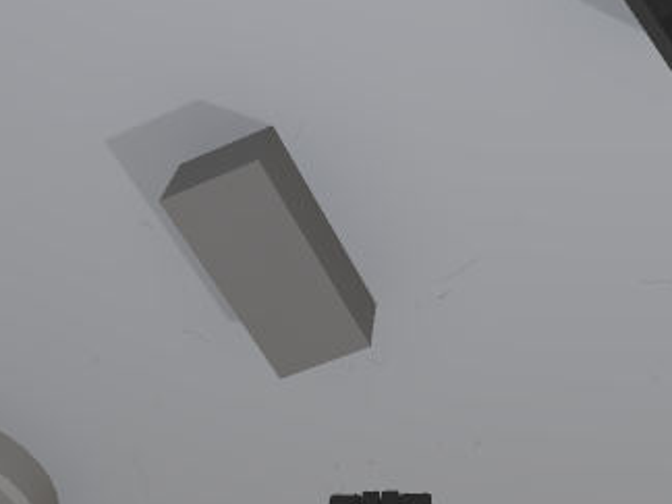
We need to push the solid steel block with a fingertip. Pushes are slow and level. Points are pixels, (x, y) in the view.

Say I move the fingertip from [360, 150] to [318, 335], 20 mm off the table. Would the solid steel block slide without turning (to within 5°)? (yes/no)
no

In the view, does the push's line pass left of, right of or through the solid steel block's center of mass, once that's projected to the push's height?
Right of it

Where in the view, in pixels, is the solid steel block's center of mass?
[276, 256]

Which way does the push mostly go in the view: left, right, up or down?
down
